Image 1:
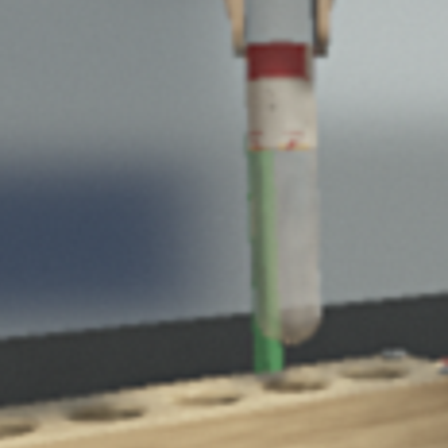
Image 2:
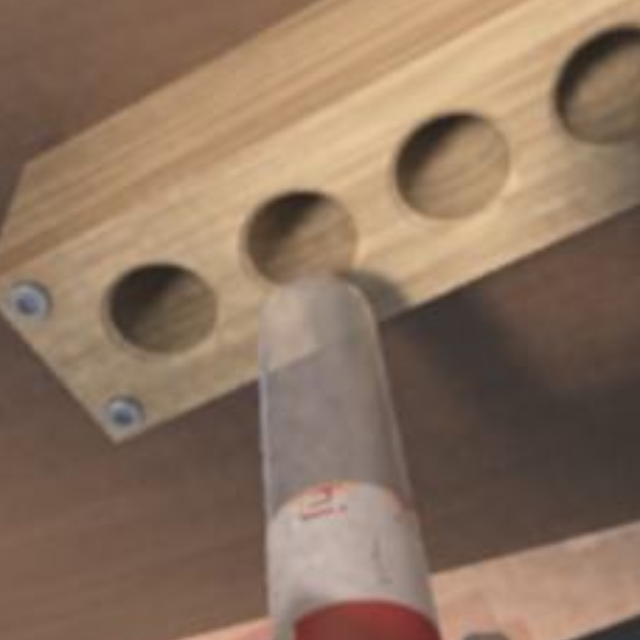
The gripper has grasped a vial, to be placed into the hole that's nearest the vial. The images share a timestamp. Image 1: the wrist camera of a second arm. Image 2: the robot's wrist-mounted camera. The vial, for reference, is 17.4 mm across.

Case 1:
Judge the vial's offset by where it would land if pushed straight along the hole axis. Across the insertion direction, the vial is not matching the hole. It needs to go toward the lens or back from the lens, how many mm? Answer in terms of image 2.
Toward the lens, 3.3 mm.
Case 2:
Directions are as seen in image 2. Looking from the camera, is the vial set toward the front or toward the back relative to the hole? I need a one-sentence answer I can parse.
It is set toward the back.
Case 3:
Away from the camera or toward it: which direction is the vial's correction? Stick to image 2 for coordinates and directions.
Toward the camera.
